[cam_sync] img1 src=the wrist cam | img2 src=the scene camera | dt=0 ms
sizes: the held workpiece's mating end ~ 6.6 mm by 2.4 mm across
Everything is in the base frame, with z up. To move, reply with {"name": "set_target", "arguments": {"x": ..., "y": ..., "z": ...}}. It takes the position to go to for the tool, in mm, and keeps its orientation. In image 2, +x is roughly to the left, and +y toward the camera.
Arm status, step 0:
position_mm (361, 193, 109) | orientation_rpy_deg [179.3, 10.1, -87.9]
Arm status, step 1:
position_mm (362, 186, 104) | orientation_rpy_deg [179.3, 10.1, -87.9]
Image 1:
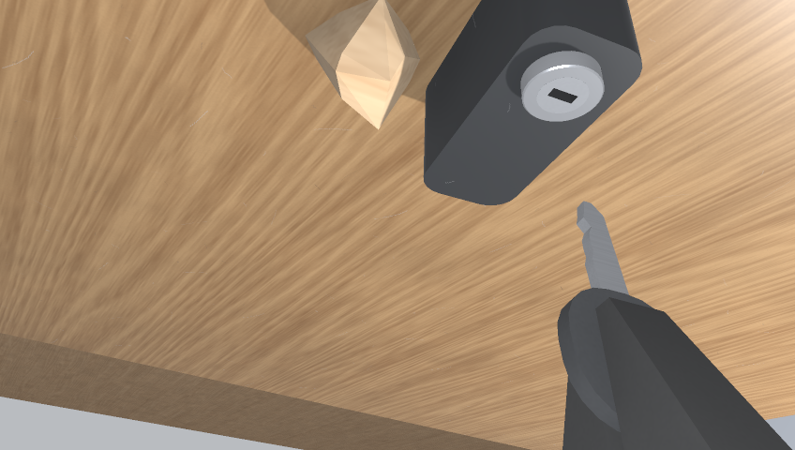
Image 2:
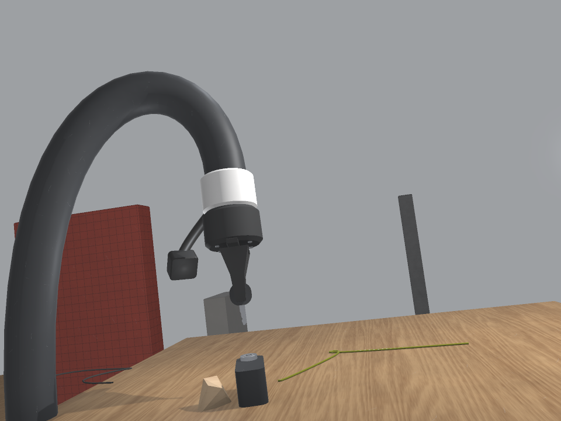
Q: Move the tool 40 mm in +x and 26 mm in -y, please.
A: {"name": "set_target", "arguments": {"x": 402, "y": 160, "z": 104}}
